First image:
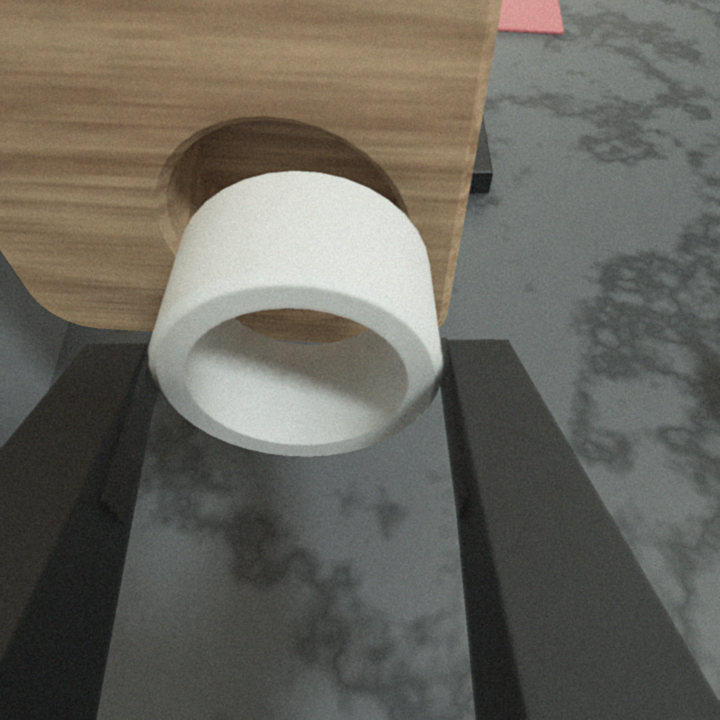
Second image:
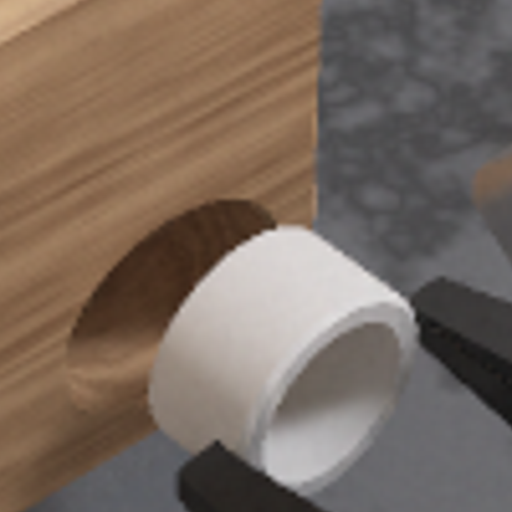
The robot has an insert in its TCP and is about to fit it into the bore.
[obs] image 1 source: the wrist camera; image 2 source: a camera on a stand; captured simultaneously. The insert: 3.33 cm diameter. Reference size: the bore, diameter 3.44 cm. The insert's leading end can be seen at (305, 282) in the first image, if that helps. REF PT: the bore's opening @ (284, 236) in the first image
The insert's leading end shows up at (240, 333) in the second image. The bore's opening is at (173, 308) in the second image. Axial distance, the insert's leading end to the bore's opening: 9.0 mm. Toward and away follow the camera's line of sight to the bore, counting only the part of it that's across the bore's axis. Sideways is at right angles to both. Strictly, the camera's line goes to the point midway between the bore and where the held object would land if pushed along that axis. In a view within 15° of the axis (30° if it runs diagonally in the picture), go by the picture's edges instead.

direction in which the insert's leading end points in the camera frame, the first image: [-0.01, -0.77, 0.64]
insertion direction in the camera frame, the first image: [0.09, -0.80, 0.60]
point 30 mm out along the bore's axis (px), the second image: (312, 448)
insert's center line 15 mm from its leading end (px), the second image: (319, 393)
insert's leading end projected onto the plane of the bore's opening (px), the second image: (199, 293)
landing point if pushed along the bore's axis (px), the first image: (314, 237)
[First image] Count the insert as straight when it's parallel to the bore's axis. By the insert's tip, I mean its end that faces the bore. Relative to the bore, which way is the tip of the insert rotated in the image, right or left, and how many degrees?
Left, 5 degrees
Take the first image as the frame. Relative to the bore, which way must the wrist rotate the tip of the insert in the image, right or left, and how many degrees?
Right, 5 degrees
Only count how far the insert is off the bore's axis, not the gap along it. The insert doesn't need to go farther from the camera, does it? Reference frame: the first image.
Yes, it does.
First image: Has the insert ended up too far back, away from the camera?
No
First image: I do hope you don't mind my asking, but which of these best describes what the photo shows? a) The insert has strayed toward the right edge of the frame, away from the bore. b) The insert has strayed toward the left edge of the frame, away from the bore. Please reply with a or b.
a
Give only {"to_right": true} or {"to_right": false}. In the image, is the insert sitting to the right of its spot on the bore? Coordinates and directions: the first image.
{"to_right": true}
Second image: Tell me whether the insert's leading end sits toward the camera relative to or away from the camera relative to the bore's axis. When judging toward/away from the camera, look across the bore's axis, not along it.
away
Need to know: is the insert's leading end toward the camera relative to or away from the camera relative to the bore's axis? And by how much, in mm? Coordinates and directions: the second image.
away, 2 mm
